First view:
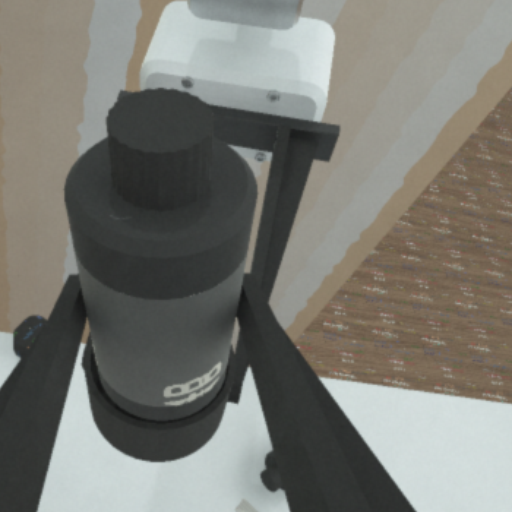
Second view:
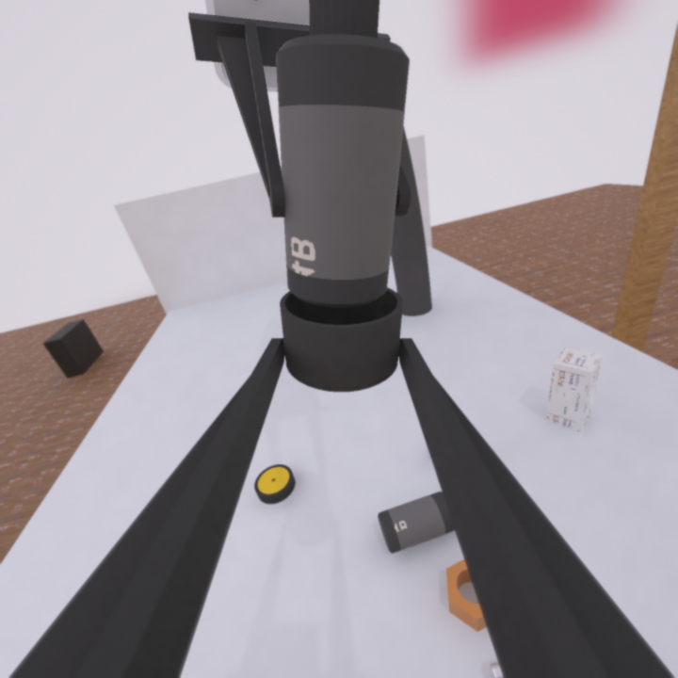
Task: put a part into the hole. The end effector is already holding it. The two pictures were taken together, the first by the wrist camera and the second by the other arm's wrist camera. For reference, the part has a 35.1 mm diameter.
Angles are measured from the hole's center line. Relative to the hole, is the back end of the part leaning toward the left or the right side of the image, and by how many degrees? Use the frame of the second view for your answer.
Toward the right side, 2.2 degrees

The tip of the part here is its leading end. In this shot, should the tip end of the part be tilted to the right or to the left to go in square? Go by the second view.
It should be tilted to the right.

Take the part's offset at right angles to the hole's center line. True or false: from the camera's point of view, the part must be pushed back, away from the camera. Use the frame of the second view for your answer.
False

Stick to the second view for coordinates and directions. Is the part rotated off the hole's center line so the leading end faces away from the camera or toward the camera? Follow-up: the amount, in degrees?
away, 0.1°

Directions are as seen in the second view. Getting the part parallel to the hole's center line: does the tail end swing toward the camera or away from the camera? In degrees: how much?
away, 0.1°

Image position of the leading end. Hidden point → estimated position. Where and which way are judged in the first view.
(162, 364)

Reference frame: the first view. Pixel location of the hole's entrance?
(159, 358)

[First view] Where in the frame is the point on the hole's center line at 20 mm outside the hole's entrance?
(162, 318)

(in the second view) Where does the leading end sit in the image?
(337, 290)

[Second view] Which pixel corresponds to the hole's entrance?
(341, 300)

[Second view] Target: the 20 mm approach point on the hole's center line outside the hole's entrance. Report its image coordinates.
(340, 242)

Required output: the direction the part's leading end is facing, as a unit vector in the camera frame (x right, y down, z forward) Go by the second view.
[-0.03, 0.87, 0.50]

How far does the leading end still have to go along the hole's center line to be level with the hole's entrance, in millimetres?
3 mm

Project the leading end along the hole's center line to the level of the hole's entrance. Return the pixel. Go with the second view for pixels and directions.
(337, 296)

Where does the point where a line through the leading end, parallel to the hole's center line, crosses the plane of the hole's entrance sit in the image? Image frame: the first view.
(162, 369)

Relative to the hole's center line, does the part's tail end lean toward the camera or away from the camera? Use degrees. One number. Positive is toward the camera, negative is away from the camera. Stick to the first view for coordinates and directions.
-0.5

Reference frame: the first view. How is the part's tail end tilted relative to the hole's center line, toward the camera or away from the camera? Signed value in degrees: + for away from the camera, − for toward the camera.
0.5

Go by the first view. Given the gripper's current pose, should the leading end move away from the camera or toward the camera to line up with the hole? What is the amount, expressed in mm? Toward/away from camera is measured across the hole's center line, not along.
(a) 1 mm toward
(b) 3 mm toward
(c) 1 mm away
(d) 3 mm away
d

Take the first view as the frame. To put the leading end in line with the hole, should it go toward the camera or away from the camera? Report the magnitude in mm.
away, 3 mm
